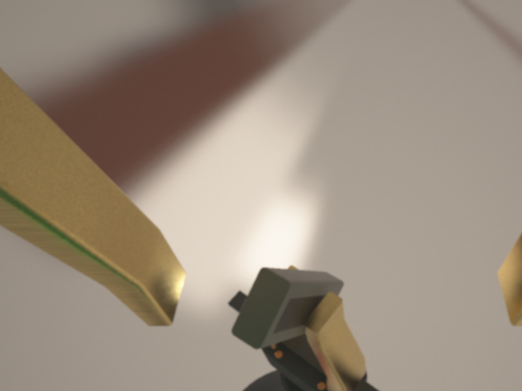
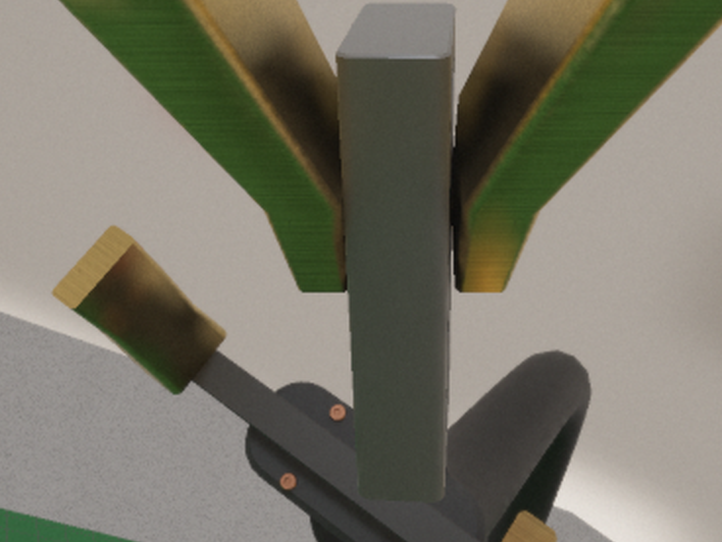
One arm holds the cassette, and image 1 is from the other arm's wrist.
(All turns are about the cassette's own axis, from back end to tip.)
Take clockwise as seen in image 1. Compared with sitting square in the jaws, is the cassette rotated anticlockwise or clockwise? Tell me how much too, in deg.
anticlockwise, 5°
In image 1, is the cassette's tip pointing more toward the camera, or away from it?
toward
